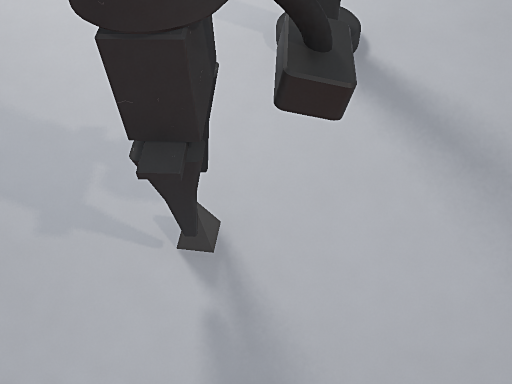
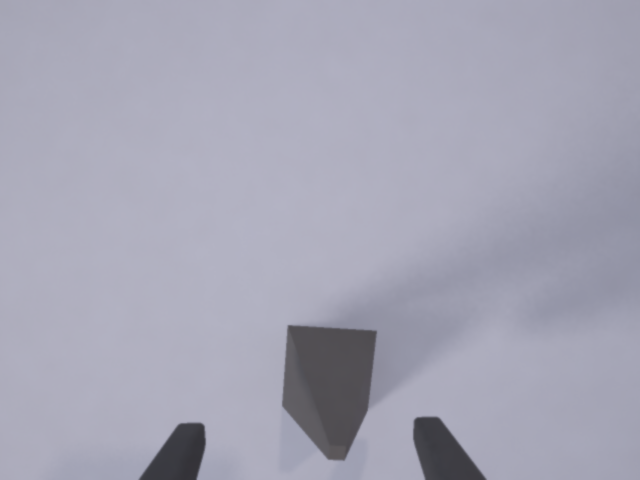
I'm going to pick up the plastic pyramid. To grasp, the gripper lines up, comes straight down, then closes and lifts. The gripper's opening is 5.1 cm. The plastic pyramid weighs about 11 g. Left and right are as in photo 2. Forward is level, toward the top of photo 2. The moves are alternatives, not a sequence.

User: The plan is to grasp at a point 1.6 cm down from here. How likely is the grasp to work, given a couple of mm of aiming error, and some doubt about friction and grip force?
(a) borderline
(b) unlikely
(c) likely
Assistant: c

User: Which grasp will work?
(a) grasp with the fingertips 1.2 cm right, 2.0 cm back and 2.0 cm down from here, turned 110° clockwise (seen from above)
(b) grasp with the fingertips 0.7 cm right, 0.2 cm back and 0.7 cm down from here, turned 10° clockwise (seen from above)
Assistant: (b)

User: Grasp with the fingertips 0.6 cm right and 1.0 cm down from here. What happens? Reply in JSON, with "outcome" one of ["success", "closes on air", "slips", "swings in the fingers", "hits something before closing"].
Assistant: {"outcome": "success"}

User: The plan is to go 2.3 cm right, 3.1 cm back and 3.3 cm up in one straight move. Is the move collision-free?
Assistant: Yes.

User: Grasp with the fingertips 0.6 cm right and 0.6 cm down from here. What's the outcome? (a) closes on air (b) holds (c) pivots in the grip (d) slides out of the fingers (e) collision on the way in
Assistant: b

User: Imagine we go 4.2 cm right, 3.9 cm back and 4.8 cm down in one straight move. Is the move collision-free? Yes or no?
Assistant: No

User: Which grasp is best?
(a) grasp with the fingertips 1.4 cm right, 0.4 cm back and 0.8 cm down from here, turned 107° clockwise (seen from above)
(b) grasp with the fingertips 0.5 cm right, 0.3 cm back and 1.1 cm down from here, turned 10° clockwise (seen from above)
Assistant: (b)

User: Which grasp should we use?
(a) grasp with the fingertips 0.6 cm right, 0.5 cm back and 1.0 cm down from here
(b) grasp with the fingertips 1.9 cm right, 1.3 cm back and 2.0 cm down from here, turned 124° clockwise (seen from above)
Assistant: (a)

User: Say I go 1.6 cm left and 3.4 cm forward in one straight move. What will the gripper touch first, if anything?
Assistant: Nothing
